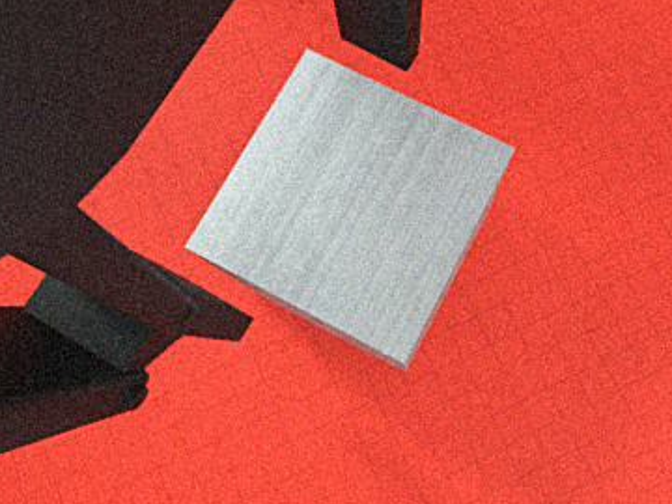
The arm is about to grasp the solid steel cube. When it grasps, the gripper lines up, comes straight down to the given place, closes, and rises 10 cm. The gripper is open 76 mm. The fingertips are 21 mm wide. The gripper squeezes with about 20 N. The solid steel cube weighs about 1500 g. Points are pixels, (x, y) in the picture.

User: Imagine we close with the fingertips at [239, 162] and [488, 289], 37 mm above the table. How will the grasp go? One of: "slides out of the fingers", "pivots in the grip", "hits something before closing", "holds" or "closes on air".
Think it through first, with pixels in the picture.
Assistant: Way in: clear.
The fingers overlap it by 21 mm from their tips.
Width at the pads: 57 mm
Once gripped, the pads press on it head-on.
Weight: about 1500 g
Center of mass: [361, 228], 1 mm horizontally from the middle of where it's gripped
The pads can hold that.
Answer: holds
